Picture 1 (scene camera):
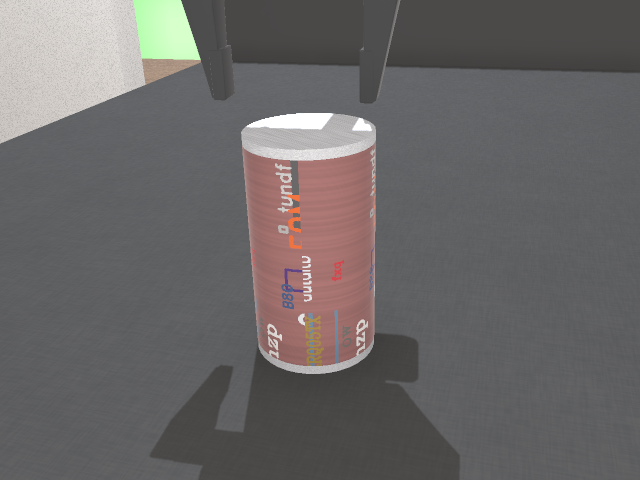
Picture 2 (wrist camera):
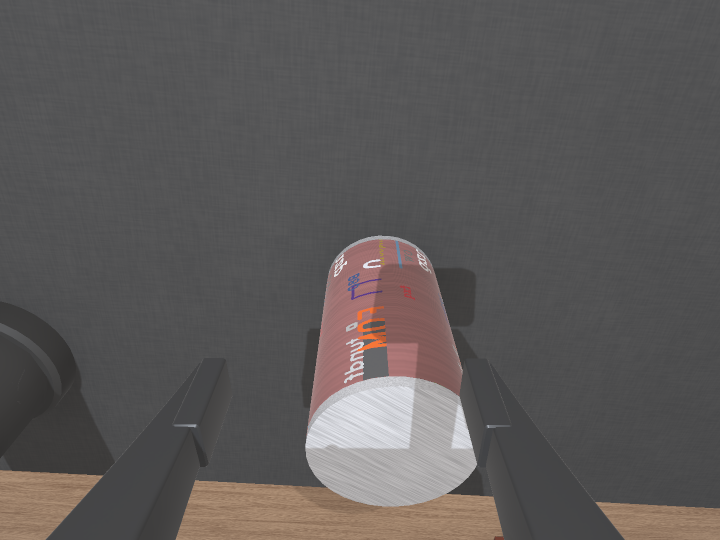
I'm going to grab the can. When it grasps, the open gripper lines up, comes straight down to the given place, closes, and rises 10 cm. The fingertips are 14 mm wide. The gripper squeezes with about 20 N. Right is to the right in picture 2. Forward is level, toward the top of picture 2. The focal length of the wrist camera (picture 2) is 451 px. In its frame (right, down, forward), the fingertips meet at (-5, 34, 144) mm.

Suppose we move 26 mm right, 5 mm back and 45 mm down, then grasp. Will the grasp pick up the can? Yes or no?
No
